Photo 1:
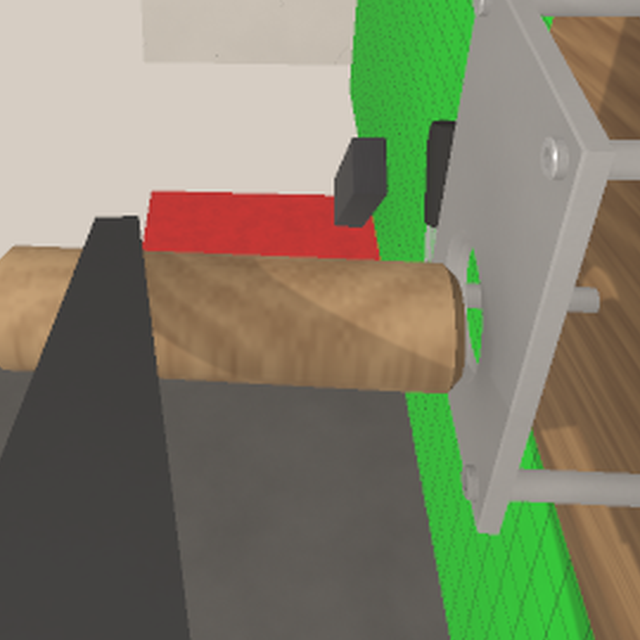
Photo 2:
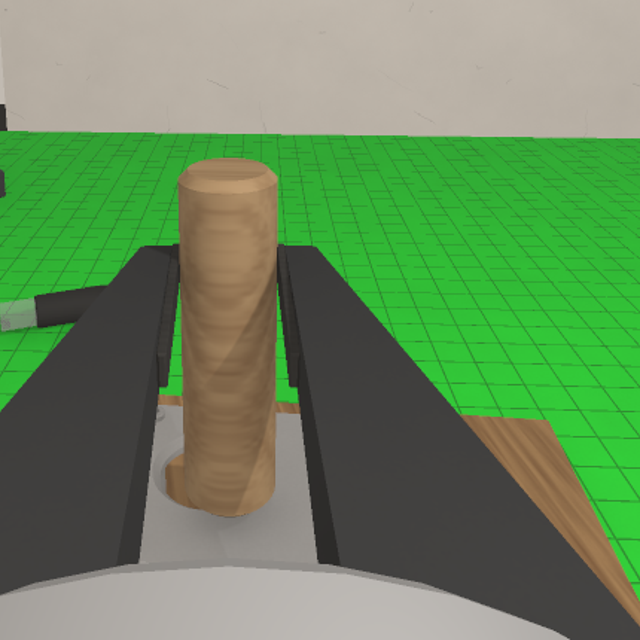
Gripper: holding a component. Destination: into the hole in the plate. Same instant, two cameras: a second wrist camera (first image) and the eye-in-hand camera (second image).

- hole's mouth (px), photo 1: (461, 304)
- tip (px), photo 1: (454, 327)
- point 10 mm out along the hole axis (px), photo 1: (405, 302)
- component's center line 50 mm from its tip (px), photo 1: (153, 313)
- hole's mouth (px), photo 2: (206, 467)
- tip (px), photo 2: (230, 489)
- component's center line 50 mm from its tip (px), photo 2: (228, 287)
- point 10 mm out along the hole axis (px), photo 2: (206, 432)
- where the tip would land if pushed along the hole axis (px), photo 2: (230, 505)
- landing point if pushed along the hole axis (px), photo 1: (481, 328)

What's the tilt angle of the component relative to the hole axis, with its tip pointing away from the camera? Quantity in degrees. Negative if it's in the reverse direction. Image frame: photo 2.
-2

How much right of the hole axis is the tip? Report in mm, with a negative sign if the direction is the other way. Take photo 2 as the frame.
5.5

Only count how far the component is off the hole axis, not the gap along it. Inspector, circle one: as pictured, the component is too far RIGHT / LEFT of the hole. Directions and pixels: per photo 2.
Right

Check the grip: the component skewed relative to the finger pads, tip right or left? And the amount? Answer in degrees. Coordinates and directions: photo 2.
0°

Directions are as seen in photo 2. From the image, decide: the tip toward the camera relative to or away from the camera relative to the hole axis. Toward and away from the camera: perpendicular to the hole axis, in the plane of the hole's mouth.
toward

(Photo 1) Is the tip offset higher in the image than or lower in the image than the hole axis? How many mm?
lower, 3.9 mm

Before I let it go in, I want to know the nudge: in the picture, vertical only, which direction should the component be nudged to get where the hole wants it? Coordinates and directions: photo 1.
Up

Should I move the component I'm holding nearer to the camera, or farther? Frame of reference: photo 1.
I should move it farther.

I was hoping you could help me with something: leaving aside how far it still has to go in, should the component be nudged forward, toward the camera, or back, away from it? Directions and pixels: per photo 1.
back
